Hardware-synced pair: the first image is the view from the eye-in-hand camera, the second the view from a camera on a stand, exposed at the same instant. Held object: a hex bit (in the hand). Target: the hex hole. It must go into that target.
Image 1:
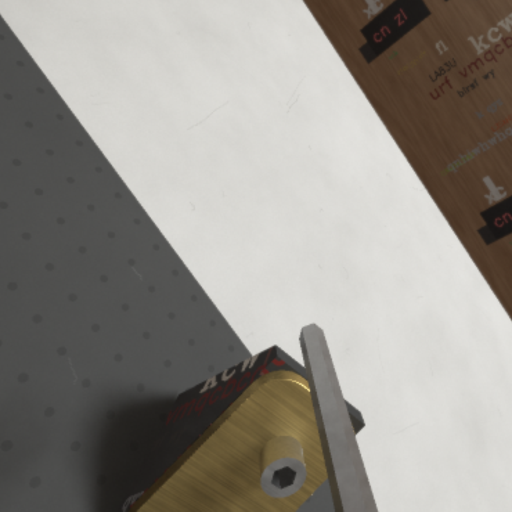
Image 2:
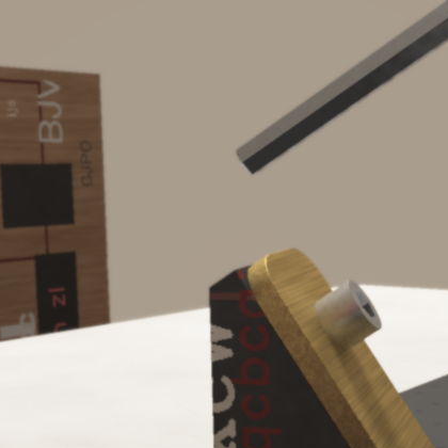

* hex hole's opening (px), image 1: (283, 477)
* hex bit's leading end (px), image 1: (310, 333)
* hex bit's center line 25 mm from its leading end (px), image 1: (326, 396)
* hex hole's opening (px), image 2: (365, 304)
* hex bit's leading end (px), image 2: (245, 163)
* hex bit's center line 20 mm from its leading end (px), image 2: (336, 99)
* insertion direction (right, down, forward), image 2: [-0.79, 0.52, 0.32]
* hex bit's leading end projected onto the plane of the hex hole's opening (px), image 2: (239, 167)
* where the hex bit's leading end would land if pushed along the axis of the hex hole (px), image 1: (310, 331)
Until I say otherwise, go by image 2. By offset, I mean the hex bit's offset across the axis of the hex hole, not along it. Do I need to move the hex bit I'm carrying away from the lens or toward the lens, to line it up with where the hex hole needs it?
I need to move it away from the lens.
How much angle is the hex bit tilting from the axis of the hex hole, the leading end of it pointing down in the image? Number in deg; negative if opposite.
-1
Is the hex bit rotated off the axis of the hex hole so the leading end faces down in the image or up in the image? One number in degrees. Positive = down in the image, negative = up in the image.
-1
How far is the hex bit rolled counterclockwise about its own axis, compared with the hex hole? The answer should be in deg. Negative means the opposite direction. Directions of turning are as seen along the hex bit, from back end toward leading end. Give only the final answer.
+2
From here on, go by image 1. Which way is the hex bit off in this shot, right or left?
It's off to the right.
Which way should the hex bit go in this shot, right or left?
It should go left.
